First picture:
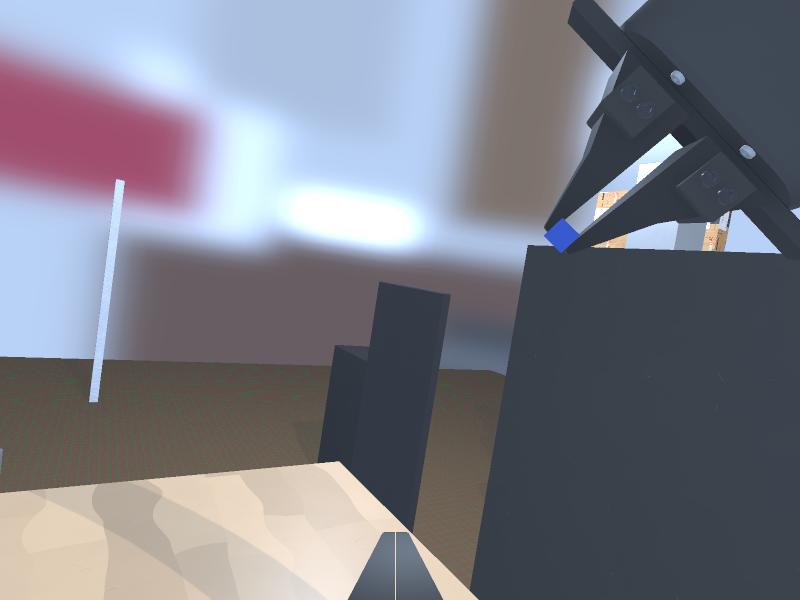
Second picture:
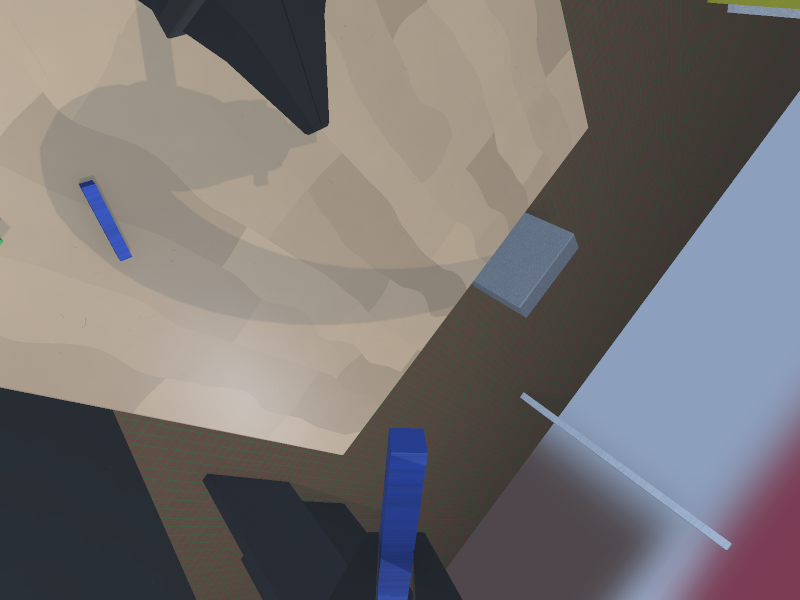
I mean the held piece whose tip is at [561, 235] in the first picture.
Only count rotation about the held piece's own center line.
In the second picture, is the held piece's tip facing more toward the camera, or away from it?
Toward
